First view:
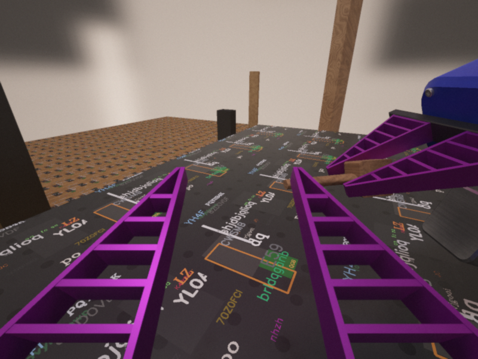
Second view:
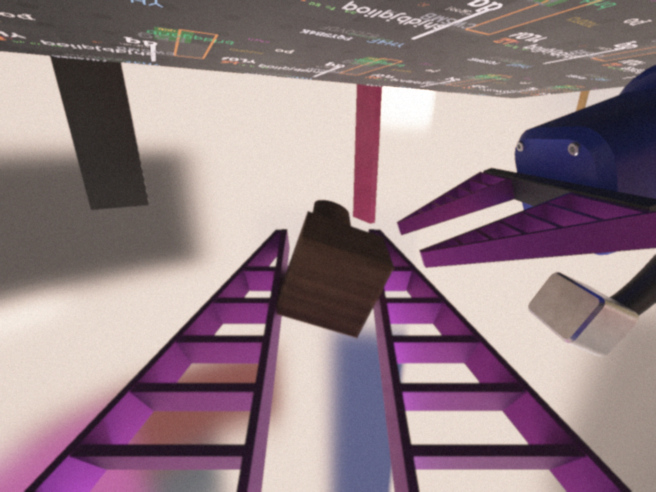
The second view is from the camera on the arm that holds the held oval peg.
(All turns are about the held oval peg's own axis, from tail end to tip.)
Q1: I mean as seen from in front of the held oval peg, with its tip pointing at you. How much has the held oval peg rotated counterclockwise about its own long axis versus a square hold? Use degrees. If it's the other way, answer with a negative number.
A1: 20
